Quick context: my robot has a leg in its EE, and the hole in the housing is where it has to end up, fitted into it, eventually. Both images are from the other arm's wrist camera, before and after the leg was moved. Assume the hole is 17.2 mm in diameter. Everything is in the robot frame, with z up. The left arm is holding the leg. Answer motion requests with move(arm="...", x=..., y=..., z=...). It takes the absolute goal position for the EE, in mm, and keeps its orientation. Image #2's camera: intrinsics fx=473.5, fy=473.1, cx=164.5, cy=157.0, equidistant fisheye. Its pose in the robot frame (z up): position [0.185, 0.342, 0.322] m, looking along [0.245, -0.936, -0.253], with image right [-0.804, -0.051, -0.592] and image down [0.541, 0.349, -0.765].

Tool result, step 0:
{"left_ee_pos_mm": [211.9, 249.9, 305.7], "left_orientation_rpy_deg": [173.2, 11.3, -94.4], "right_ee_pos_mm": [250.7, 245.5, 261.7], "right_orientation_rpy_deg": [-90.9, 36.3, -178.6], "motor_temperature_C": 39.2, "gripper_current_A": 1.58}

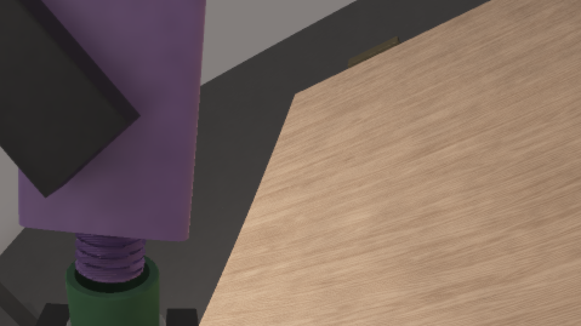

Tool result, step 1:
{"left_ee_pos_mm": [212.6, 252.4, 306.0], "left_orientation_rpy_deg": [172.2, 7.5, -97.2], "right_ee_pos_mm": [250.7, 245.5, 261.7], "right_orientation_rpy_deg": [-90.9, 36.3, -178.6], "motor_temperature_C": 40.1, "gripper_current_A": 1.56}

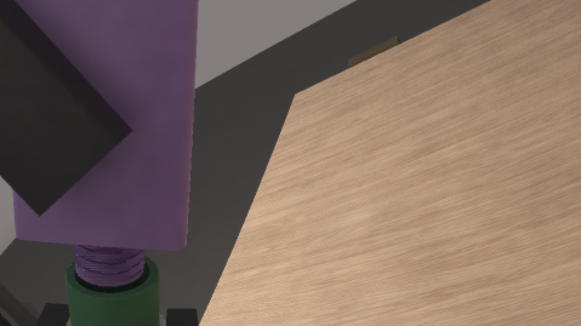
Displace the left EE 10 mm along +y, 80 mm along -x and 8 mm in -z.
move(arm="left", x=132.6, y=262.4, z=298.0)
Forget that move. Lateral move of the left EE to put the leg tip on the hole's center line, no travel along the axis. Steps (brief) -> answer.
Now at [212.6, 252.4, 306.0]
Move by [-0.4, 0.1, -0.3]
x: 212.6 - 0.4 = 212.2
y: 252.4 + 0.1 = 252.5
z: 306.0 - 0.3 = 305.7
Answer: move(arm="left", x=212.2, y=252.5, z=305.7)
